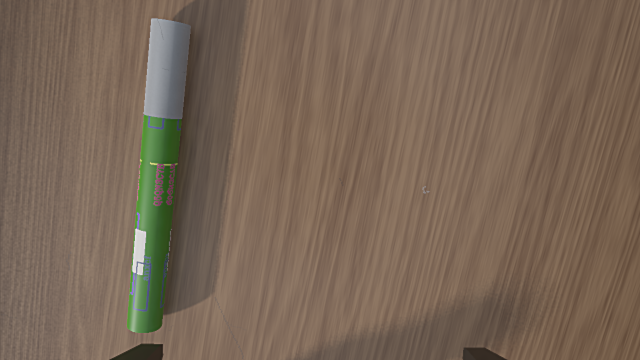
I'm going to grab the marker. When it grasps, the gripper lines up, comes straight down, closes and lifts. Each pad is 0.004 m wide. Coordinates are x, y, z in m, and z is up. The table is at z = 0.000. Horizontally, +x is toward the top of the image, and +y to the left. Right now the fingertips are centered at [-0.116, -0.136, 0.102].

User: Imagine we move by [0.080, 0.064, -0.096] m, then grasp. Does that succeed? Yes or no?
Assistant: Yes
